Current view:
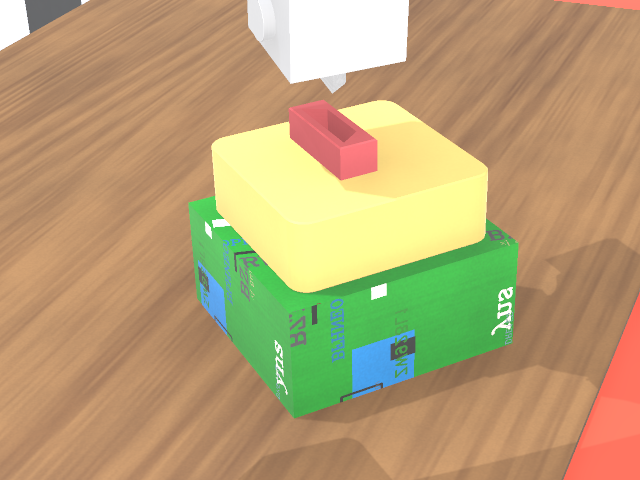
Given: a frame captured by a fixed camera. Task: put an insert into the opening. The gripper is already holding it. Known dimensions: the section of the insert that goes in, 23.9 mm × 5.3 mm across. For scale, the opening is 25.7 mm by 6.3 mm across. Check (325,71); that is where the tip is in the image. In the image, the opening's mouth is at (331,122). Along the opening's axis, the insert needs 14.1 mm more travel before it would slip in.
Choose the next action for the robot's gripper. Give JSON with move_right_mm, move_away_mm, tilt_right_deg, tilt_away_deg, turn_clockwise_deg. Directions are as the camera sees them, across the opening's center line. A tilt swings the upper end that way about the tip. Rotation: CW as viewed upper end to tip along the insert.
{"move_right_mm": 1.4, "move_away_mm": -2.0, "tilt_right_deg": -2, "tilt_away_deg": 7, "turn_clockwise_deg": -6}
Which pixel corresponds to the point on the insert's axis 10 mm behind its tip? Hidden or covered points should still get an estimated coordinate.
(325,38)
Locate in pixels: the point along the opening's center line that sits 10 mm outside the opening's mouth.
(330,88)
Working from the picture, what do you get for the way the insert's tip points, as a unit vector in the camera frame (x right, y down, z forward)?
[0.00, 0.79, 0.61]
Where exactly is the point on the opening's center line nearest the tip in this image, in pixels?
(330,74)
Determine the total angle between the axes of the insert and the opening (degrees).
7.3
